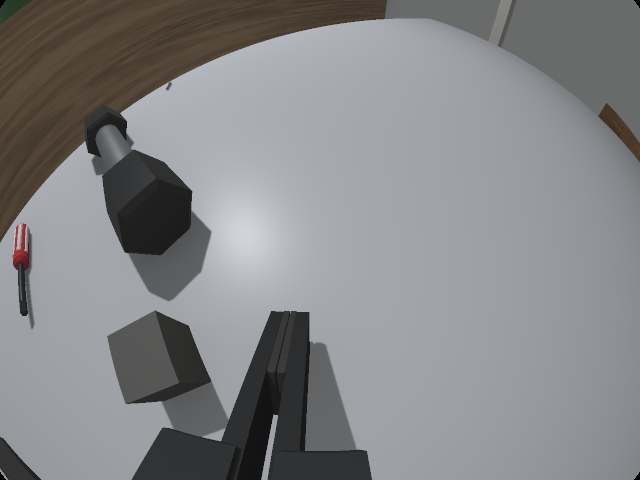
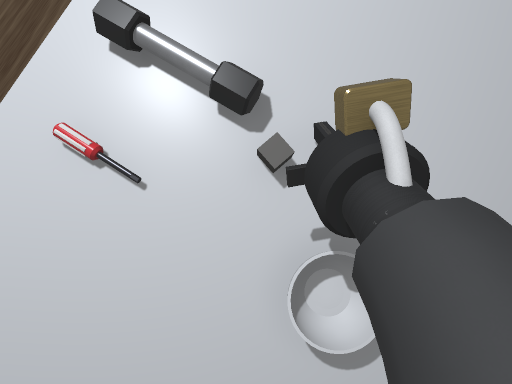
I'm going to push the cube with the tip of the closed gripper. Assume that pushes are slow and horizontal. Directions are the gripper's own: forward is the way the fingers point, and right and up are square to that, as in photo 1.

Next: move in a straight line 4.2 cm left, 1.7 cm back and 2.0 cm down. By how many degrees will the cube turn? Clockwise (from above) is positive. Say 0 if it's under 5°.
34

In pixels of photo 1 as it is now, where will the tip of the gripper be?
(185, 384)

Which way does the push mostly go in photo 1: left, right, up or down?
left

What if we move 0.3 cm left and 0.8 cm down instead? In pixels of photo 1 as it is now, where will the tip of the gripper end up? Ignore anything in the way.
(284, 347)

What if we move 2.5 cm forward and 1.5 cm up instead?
(296, 273)
